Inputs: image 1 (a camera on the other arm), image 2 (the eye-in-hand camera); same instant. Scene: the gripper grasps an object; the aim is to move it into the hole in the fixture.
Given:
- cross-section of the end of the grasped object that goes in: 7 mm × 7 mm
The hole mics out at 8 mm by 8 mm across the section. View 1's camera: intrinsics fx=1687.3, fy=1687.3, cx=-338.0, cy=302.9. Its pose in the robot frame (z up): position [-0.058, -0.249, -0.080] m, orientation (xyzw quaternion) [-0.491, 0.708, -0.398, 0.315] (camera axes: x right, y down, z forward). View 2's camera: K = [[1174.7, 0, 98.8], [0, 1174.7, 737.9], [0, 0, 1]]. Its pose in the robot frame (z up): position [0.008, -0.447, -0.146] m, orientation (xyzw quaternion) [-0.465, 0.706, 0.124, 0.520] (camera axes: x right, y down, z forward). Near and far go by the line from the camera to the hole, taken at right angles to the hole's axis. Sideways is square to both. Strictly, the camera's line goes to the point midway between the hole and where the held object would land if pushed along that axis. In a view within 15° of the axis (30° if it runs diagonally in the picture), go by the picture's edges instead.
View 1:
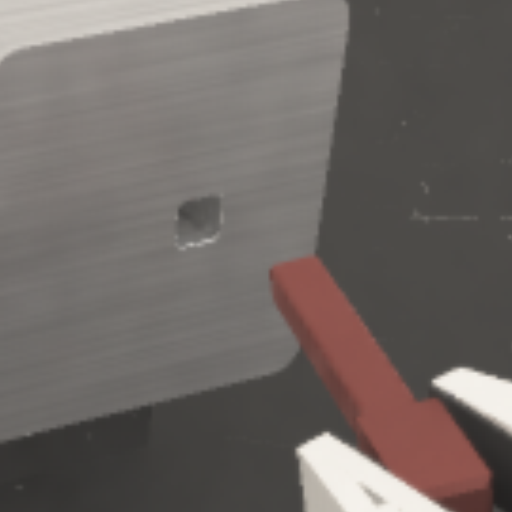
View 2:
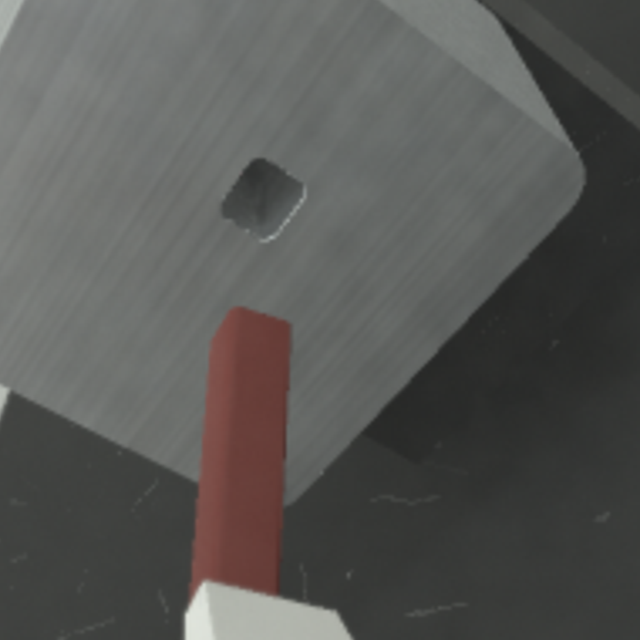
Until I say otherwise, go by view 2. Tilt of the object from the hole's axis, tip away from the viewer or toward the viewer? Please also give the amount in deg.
Toward, 14 degrees
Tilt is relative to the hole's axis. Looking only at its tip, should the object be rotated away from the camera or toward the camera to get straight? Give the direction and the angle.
Away from the camera, 14°
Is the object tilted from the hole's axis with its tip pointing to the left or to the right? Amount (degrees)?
Right, 12 degrees
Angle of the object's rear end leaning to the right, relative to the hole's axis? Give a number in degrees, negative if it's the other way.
-12
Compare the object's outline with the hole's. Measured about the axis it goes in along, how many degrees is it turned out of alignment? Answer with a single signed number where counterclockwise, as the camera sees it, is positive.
+14 degrees
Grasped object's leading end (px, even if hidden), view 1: (294, 278)
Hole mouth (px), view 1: (199, 221)
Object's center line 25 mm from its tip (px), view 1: (358, 376)
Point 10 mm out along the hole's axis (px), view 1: (237, 247)
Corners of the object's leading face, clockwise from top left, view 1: (270, 266), (314, 255), (318, 290), (275, 301)
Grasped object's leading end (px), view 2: (250, 332)
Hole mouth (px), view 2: (263, 200)
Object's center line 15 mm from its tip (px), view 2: (243, 451)
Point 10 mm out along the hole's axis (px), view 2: (273, 243)
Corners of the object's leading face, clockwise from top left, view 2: (235, 304), (290, 321), (265, 358), (212, 342)
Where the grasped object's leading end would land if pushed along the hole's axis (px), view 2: (226, 205)
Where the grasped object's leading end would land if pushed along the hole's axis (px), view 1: (186, 205)
